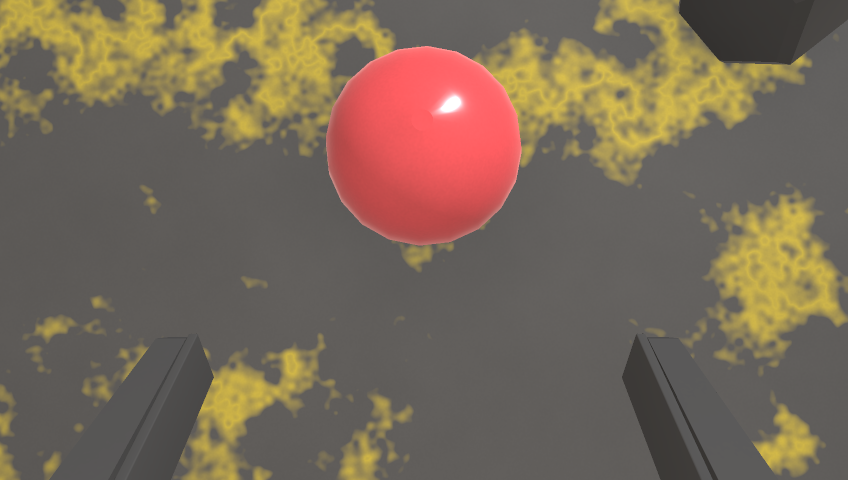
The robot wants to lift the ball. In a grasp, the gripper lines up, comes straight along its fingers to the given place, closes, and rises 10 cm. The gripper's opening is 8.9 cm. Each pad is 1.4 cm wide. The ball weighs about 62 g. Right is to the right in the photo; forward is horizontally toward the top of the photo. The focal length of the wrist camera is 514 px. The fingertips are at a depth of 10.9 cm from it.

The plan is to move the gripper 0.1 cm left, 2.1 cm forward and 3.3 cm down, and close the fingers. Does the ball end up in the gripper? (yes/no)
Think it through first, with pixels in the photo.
Open fingertips: (257, 260) and (578, 260)
Their height above the table: 4.0 cm
Way in: clear.
Between the pads: nothing. They close 0.4 cm short of it.
Answer: no
